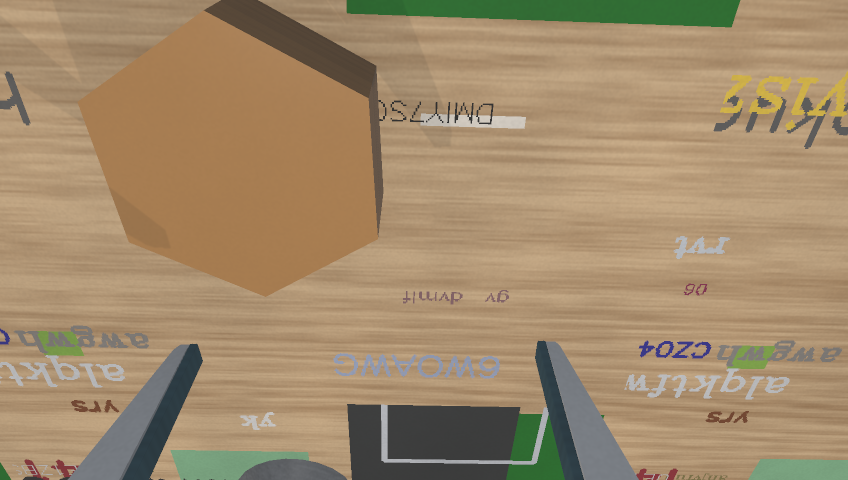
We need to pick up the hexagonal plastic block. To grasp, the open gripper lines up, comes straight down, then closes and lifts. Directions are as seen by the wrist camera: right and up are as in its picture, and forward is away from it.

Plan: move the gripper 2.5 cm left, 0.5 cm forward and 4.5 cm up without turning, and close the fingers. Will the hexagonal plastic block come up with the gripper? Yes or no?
Yes

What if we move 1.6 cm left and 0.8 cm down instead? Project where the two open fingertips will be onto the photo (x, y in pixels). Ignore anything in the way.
[114, 392] and [449, 389]

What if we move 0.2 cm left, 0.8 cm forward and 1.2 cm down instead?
[209, 402] and [519, 400]
